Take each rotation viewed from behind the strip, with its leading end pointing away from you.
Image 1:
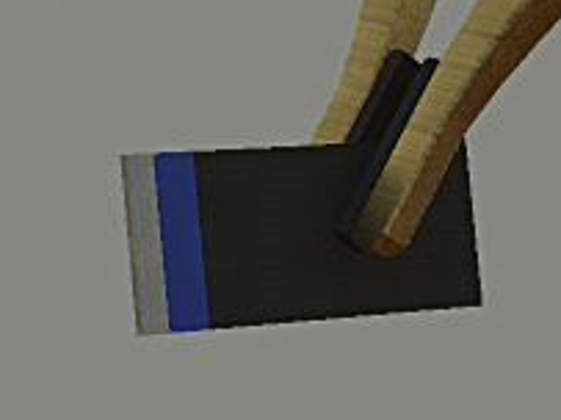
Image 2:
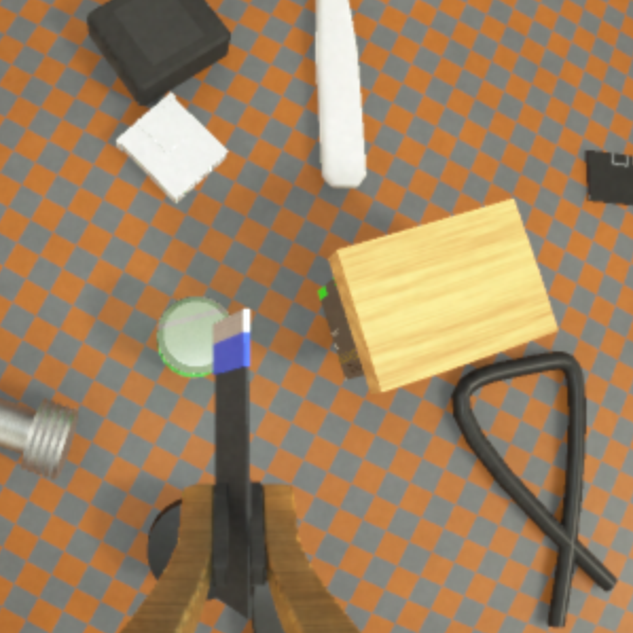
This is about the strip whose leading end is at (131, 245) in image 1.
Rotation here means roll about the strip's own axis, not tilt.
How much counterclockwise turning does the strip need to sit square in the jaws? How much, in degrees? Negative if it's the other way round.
16
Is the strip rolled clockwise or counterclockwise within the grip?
clockwise
